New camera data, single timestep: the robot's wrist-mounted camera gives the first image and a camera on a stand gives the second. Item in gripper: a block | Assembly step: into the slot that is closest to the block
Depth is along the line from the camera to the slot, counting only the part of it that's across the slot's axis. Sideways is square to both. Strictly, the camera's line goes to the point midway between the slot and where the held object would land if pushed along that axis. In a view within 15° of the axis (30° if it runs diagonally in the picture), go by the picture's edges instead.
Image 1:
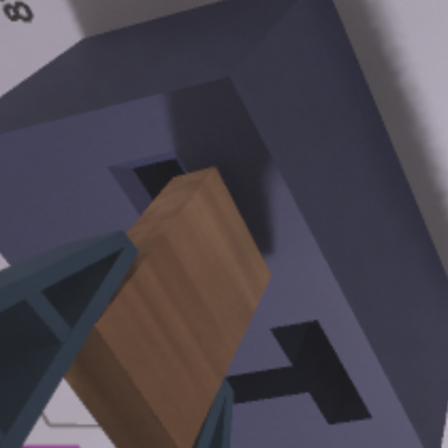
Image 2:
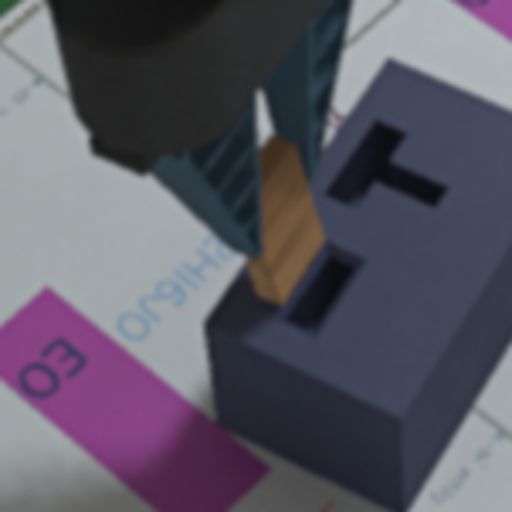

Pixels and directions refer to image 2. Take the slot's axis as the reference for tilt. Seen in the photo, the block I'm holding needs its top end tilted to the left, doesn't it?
No
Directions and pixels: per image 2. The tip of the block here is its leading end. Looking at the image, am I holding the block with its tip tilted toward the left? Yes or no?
No
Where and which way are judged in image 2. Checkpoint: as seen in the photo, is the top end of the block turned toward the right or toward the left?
left
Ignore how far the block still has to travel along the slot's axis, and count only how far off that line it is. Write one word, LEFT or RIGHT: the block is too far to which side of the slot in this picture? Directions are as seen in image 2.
LEFT
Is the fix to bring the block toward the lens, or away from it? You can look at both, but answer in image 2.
Toward the lens, 5.1 mm.
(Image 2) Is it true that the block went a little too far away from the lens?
Yes
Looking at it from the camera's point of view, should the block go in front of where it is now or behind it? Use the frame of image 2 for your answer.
front
